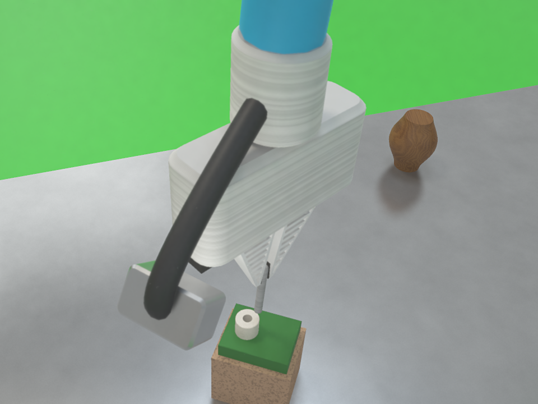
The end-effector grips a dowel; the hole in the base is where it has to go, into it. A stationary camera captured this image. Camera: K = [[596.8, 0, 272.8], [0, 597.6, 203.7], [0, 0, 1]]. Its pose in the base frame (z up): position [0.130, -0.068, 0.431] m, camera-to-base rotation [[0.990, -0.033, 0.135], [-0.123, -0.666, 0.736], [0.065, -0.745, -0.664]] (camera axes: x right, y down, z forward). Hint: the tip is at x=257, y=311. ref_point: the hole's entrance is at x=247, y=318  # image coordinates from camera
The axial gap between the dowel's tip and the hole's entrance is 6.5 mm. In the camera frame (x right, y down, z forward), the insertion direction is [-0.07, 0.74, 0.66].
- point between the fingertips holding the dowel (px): x=262, y=279
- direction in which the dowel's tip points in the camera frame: [-0.10, 0.72, 0.69]
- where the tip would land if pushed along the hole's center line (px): x=257, y=316
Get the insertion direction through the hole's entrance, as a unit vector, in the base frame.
[0.00, 0.00, -1.00]
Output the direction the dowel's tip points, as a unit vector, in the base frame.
[-0.03, 0.04, -1.00]
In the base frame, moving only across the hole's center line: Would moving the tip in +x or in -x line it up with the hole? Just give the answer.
-x
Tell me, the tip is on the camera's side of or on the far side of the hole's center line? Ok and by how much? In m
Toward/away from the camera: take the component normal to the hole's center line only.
0.002 m to the far side
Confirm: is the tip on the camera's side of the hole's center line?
no
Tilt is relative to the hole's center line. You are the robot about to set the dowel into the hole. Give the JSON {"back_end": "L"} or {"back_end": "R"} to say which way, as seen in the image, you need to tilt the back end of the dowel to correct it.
{"back_end": "L"}
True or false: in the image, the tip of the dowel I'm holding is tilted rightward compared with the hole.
False
